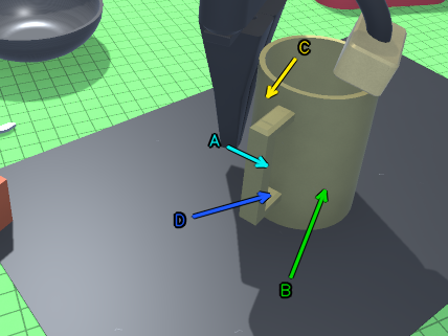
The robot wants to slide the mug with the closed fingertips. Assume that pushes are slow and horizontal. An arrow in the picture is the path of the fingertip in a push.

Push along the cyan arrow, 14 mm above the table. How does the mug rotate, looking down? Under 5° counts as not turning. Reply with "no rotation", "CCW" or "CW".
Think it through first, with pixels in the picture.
The push goes from (228, 147) to (266, 165).
In the picture, it goes mostly right.
The center of mass is at (302, 143). Projected to the push's height, it's at (295, 179).
The push's line passes through the center of mass.
Pushing right, through the center of mass, slides it with almost no turn.
Answer: no rotation
